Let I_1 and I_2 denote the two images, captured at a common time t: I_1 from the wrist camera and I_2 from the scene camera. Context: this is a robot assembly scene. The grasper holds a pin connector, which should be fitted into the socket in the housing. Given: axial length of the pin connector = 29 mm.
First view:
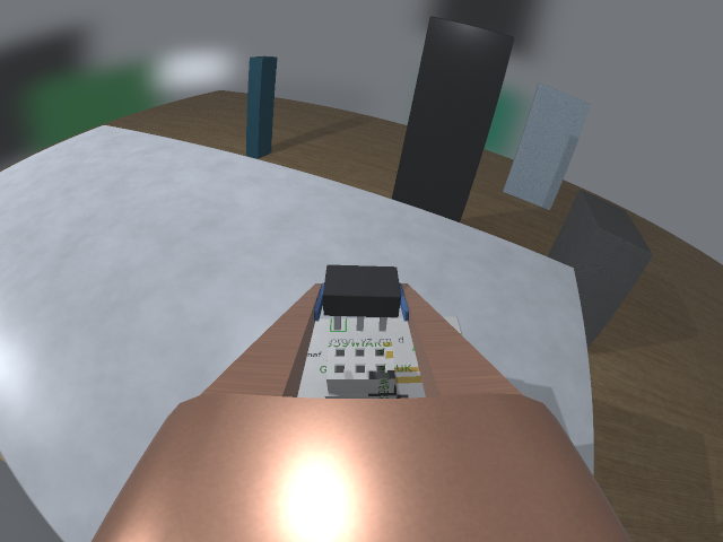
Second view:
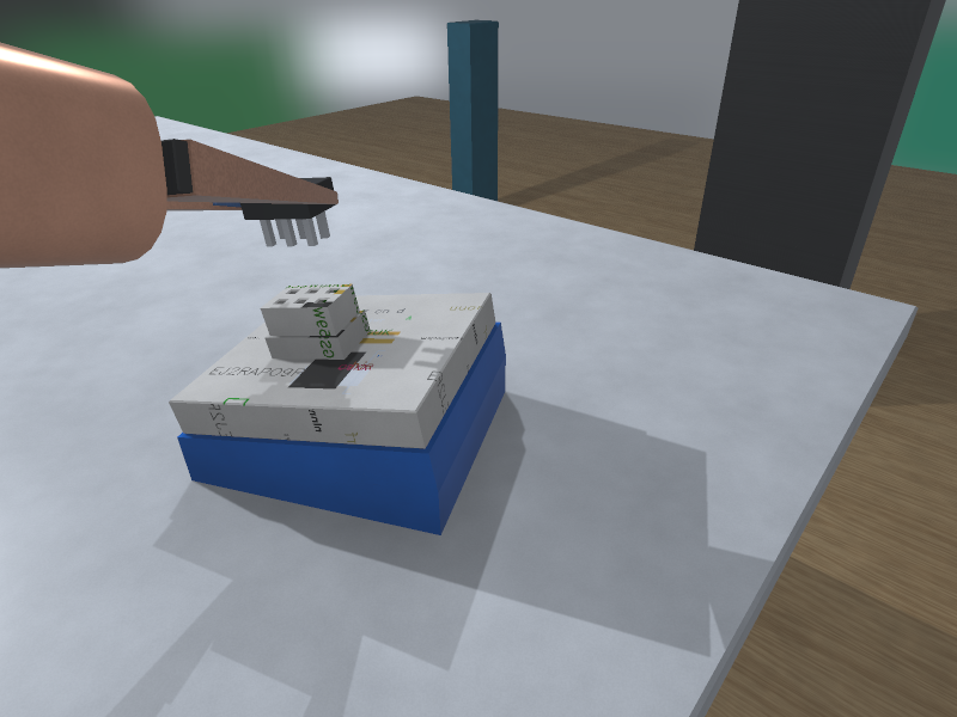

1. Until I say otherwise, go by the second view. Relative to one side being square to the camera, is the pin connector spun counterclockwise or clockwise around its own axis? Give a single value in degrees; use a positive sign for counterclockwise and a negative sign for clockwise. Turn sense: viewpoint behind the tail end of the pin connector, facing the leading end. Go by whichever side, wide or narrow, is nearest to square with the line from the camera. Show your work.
Across its leading end, its midline runs from (275, 241) to (322, 241)
Square to the camera, that would run from (270, 246) to (326, 236)
So it's rolled about 35° clockwise
Answer: -35
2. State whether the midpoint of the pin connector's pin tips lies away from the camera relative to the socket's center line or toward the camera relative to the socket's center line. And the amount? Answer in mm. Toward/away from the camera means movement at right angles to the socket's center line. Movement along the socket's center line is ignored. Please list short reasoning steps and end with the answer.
The second view: leading end at (298, 241), socket at (306, 295)
The first view: leading end at (359, 320), socket at (360, 360)
Let g be the gap along the axis, d the offset away from the second view's camera, and s the offset to the right in the second view
s ≈ 4.1 mm
In the second view it looks 27.1 mm out along the axis: 0.94 g + 0.34 d = 27.1
In the first view it looks -0.3 mm across the axis (right is positive): -0.59 d + 0.8 s = -0.3
Solving: g = 26.6 mm, d = 6.1 mm
Answer: Away, 6.1 mm
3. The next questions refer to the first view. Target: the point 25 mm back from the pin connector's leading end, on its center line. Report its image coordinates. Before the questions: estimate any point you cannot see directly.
(361, 285)
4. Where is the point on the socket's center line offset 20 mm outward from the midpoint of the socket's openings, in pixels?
(360, 338)
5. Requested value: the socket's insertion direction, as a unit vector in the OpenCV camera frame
[0.00, 0.78, 0.62]
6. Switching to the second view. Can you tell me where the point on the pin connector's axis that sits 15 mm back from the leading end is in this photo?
(291, 211)
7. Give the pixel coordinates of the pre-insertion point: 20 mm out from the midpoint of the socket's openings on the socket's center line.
(295, 259)
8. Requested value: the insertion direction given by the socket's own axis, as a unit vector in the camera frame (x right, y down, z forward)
[0.15, 0.86, 0.49]
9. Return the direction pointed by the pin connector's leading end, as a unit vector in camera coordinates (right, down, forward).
[0.10, 0.88, 0.46]
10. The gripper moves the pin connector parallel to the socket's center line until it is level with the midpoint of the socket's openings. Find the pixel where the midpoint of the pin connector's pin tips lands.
(313, 289)
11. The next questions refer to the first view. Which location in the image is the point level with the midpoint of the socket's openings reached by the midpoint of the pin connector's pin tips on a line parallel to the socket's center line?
(360, 350)
